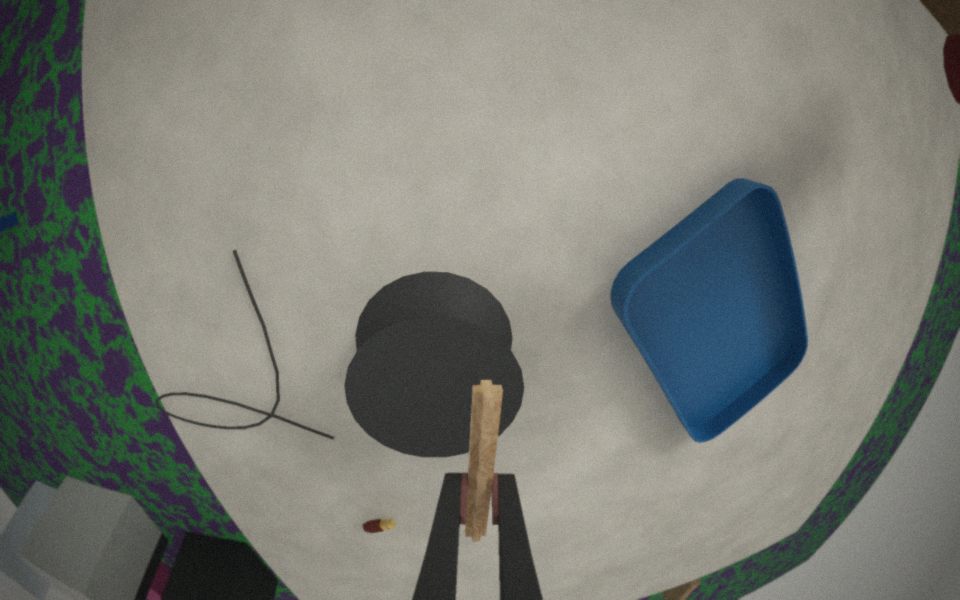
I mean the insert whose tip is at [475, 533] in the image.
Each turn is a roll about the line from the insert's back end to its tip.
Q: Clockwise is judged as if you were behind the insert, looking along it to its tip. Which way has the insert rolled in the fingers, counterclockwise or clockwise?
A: Counterclockwise
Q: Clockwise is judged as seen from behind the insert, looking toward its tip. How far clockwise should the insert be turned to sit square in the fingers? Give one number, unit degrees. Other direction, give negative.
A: +7
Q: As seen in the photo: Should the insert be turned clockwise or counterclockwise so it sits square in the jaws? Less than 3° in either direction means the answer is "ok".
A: Clockwise
